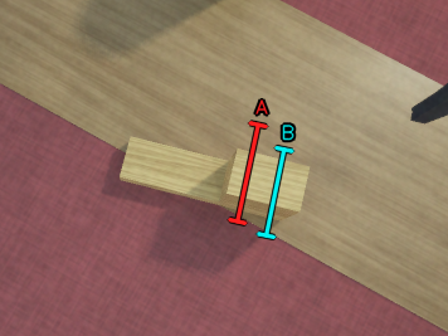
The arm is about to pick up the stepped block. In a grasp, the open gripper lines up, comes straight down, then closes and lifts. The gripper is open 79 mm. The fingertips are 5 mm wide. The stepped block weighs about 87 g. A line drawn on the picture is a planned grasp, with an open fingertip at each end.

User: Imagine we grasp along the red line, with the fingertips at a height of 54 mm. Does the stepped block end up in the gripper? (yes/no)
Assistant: no
